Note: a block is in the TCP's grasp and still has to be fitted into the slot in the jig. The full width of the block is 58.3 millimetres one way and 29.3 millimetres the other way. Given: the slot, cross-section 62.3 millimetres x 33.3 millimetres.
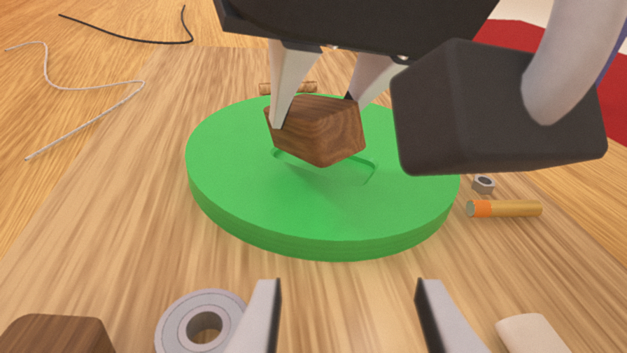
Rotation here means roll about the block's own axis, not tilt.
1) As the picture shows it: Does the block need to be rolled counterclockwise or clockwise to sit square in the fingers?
clockwise
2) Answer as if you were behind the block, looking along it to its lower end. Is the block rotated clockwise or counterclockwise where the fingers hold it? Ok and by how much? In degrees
3.6 degrees counterclockwise
